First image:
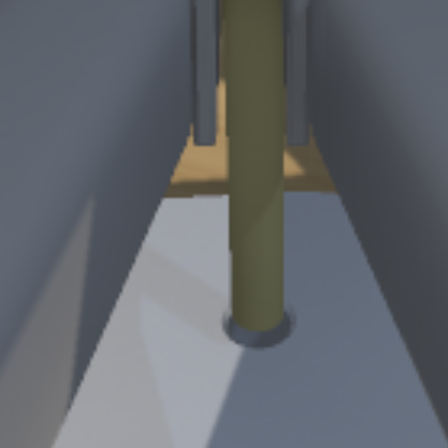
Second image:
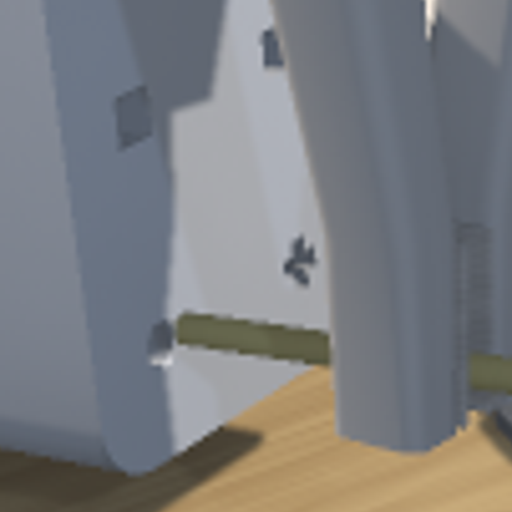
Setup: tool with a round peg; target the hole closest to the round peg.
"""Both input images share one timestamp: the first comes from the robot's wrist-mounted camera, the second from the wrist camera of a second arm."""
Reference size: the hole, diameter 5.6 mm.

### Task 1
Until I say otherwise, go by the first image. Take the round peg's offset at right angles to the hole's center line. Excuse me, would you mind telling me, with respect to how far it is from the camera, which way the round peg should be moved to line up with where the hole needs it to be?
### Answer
Farther from the camera
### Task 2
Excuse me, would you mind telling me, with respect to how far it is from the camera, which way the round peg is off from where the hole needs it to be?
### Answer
Too near the camera
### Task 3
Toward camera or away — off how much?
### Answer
2.8 mm toward the camera.
